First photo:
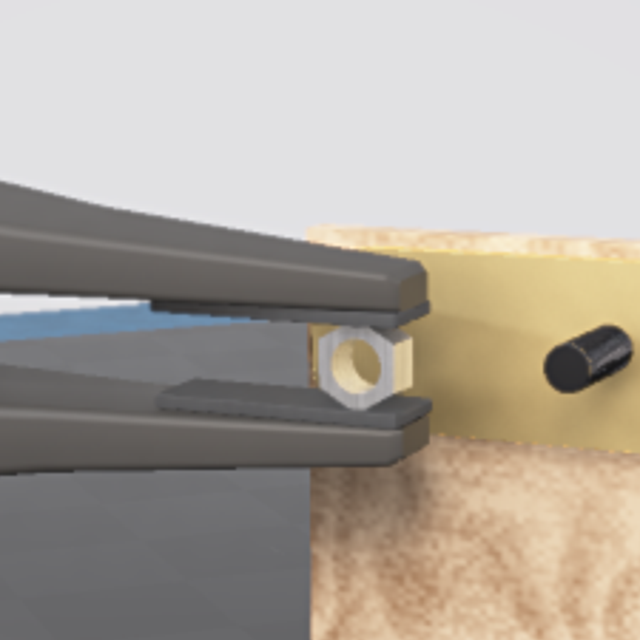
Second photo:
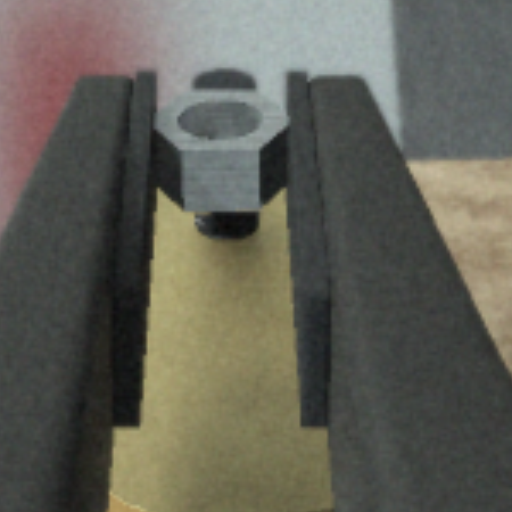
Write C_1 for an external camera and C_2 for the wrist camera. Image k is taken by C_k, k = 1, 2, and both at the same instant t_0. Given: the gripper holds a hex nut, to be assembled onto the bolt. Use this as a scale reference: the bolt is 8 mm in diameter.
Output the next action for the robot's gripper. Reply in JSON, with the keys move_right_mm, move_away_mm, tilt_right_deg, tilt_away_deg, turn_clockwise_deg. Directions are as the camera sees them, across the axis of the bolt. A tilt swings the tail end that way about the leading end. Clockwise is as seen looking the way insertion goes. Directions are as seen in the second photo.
{"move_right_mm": 0.5, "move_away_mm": 30.2, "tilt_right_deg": 0, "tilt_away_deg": 1, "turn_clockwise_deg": 0}
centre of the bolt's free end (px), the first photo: (566, 369)
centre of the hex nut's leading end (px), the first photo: (376, 358)
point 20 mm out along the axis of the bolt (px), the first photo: (514, 393)
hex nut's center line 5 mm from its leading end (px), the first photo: (361, 364)
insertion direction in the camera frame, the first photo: [0.48, -0.28, 0.83]
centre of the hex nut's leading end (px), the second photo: (222, 181)
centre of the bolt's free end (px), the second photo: (223, 81)
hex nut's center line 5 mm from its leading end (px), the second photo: (221, 135)
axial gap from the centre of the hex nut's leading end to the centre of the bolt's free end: 3.1 mm
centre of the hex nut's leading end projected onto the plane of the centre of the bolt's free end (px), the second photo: (223, 209)
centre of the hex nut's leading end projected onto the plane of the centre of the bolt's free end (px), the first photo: (384, 355)

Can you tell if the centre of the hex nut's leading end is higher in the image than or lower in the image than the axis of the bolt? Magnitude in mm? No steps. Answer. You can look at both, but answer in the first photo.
higher, 12.9 mm

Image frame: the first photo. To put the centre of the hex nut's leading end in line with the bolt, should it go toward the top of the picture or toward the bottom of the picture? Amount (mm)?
down, 12.9 mm
